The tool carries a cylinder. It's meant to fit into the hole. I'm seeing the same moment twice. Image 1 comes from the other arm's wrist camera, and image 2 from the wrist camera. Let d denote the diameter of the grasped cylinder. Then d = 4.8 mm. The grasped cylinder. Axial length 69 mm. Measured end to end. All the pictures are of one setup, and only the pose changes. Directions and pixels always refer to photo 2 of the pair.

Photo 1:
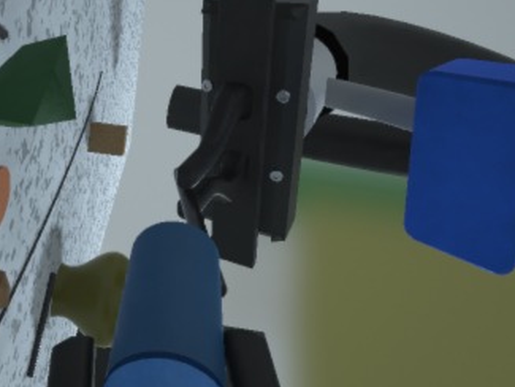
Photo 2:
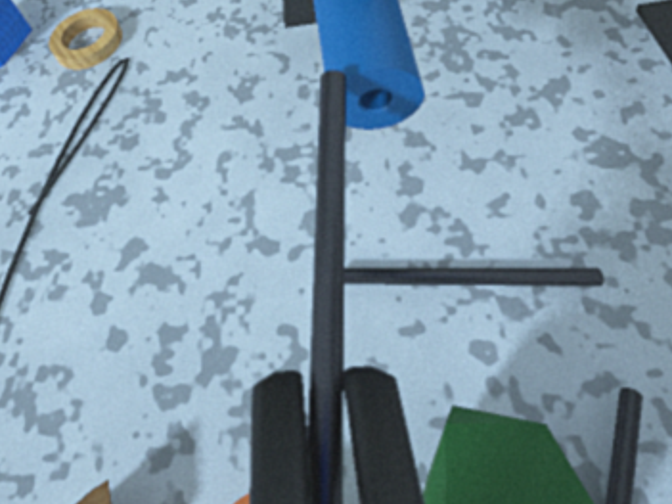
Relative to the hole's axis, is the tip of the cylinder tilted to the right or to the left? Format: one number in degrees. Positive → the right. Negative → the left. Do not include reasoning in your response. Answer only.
+8.7
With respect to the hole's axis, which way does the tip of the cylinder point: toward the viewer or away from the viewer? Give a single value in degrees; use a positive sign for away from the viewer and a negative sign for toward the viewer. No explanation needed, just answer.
-7.7

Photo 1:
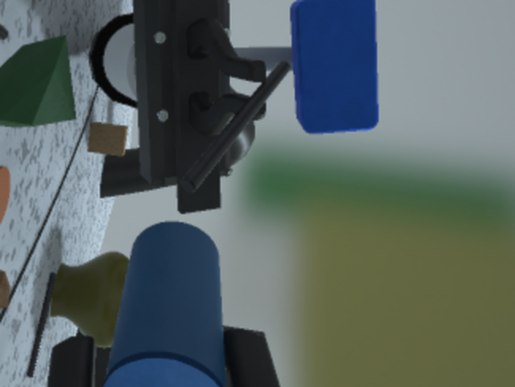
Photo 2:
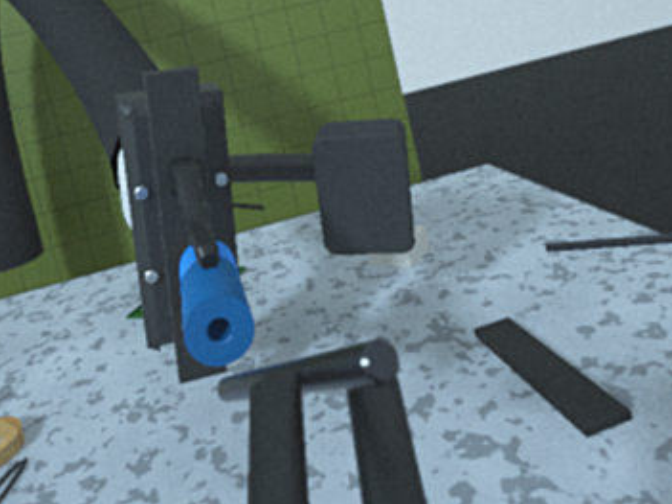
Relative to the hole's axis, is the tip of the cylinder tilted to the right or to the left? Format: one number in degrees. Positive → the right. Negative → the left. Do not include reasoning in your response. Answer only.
-15.0
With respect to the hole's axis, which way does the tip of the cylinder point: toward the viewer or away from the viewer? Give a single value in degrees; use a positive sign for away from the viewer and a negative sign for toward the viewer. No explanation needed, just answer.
+28.4

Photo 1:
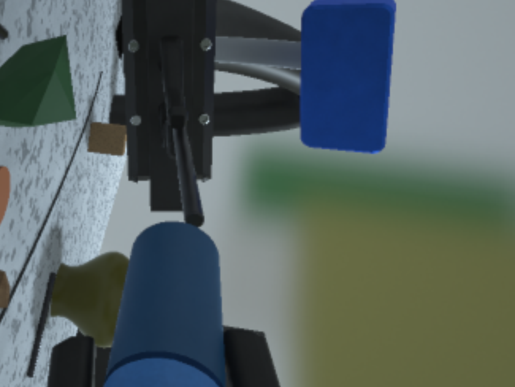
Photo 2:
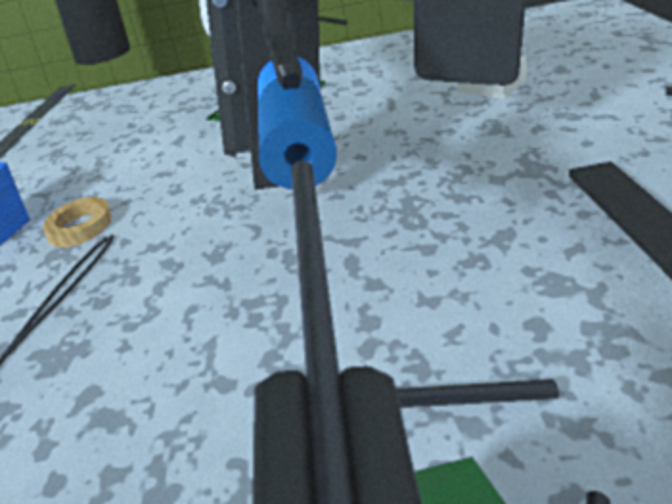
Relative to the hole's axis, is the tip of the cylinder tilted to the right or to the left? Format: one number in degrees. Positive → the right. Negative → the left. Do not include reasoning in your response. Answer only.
+1.6
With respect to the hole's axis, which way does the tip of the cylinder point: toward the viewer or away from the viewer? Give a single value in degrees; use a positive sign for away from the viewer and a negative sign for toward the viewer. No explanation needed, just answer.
-5.9
